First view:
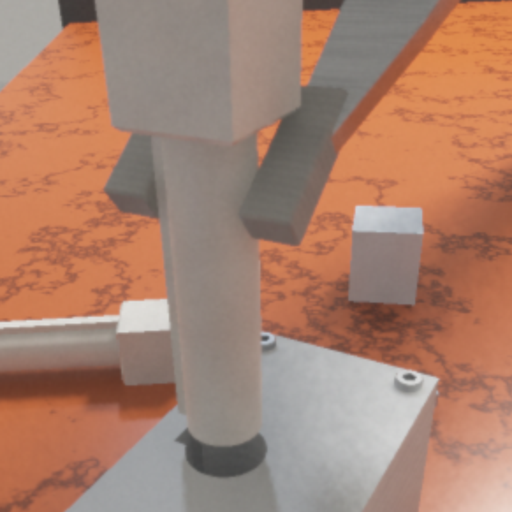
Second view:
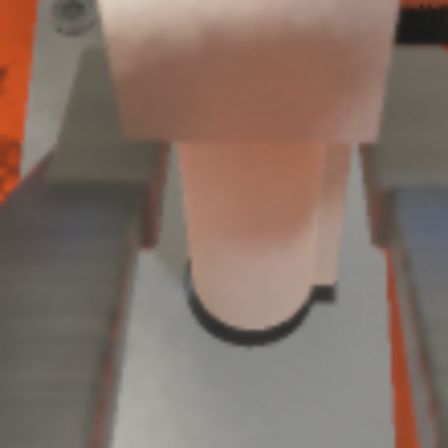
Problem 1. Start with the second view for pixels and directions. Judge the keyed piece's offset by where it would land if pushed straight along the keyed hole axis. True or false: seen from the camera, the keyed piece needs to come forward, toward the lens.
False
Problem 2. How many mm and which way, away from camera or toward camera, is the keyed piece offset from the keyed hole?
1 mm toward the camera.
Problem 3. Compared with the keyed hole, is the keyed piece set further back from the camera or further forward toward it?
Further forward
